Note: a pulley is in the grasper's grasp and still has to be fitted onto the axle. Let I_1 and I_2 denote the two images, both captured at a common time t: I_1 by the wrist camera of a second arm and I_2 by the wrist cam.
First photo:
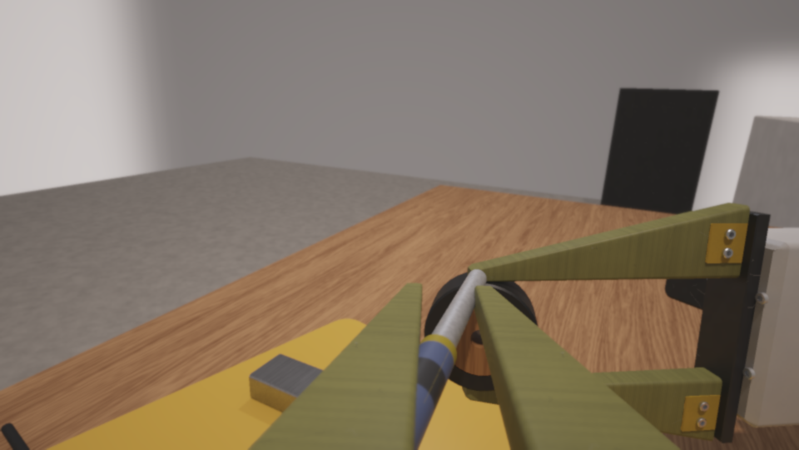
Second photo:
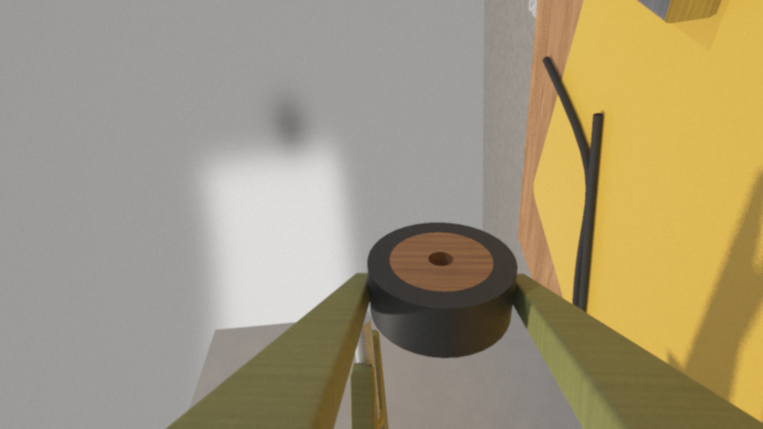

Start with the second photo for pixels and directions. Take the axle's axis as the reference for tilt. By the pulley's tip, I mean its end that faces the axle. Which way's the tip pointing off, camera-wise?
Toward the camera.
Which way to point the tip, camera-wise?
Away from the camera.
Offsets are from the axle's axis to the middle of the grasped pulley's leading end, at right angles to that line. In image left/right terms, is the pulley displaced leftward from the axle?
No
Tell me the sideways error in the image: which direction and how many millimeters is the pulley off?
Right, 27.7 mm
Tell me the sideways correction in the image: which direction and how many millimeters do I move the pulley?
Left, 27.7 mm
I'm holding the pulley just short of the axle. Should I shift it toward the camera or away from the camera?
I should shift it away from the camera.
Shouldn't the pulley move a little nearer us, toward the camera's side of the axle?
No
